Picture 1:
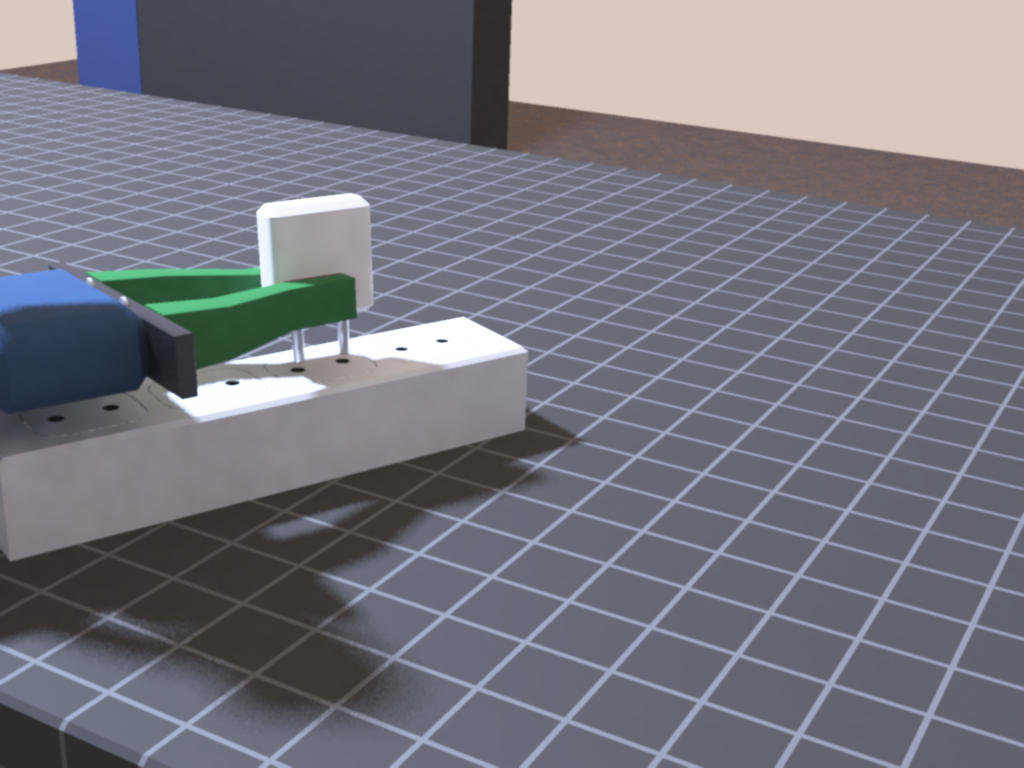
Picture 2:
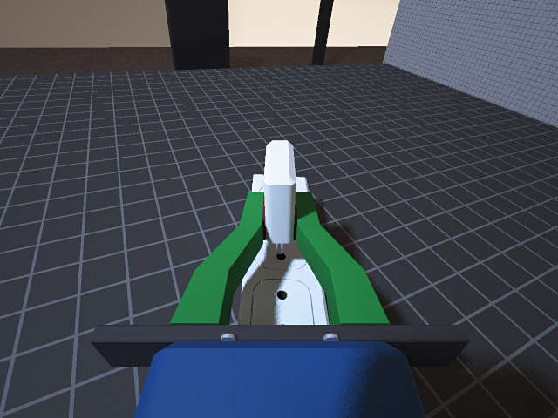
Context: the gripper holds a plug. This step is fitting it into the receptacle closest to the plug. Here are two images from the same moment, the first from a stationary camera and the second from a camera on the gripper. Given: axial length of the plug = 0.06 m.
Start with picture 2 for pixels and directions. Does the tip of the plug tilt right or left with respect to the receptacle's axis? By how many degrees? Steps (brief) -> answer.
Tip at [279, 240]
50 mm back along its center line: [279, 173]
If it were straight, that would be at [287, 173]
The difference has a component of 7.8 px left
At about 1.92 px/mm, that's 7.8 / 1.92 = 4.1 mm
Its rear end leans asin(4.1 / 50) = 5° that way, so its tip points right
Answer: right, 5°

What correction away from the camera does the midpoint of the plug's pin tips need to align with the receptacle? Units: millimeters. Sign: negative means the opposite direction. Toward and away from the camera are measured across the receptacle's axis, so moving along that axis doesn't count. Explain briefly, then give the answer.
Picture 2: tip at [279, 240], receptacle at [280, 244]
Picture 1: tip at [322, 357], receptacle at [320, 365]
Let g be the gap along the axis, d the offset away from picture 2's camera, and s the offset to the right in picture 2
s ≈ -1.0 mm
In picture 2 it looks 2.6 mm out along the axis: 0.68 g + 0.73 d = 2.6
In picture 1 it looks 0.7 mm across the axis (right is positive): 0.93 d + 0.37 s = 0.7
Solving: g = 2.6 mm, d = 1.2 mm
Answer: -1.2
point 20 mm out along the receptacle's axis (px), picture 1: [319, 315]
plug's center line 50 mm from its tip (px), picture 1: [315, 227]
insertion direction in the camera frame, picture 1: [-0.04, 0.93, 0.37]
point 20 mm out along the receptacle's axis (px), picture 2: [283, 221]
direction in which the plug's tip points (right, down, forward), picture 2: [0.00, 0.79, 0.62]
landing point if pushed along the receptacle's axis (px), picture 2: [279, 243]
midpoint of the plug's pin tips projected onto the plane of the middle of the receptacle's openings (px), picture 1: [322, 364]
